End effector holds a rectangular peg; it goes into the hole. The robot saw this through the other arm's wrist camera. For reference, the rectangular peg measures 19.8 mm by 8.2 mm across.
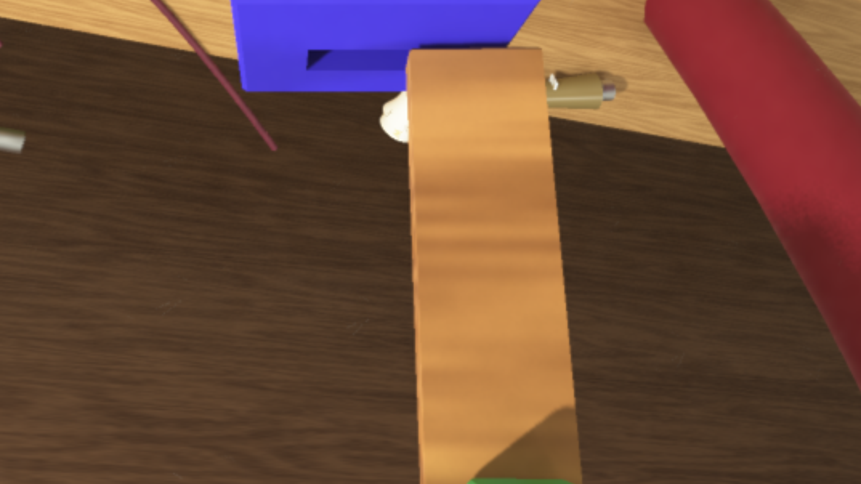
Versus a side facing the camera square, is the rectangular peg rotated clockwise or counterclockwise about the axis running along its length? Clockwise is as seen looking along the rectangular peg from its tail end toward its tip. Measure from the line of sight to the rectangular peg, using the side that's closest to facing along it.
Clockwise
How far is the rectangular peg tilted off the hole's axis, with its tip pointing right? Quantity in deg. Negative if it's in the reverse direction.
+1
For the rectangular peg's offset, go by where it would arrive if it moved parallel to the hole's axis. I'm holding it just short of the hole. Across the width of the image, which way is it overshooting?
To the right.
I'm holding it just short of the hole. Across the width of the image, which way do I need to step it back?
To the left.
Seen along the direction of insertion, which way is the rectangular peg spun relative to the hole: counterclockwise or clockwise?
It's spun counterclockwise.
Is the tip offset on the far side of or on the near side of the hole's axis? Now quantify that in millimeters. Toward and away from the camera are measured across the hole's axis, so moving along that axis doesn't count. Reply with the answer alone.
2.2 mm to the near side
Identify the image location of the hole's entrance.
(371, 60)
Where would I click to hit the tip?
(471, 56)
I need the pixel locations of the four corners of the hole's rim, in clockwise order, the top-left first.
(308, 50), (440, 50), (429, 70), (306, 70)
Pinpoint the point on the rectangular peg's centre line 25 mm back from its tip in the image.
(481, 215)
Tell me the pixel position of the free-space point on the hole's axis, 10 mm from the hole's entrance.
(373, 119)
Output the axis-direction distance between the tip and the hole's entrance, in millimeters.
1.2
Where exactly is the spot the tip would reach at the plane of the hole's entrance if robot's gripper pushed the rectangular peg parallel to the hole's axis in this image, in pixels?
(470, 49)
